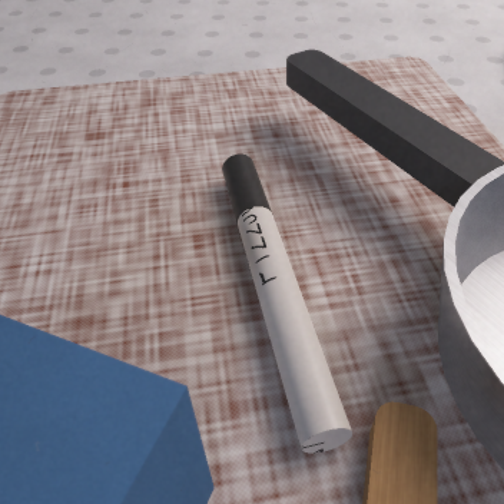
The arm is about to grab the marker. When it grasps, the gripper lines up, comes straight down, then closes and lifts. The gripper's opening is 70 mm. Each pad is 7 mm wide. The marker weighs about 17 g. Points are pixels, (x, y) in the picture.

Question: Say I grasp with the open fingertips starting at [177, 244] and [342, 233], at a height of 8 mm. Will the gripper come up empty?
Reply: No.
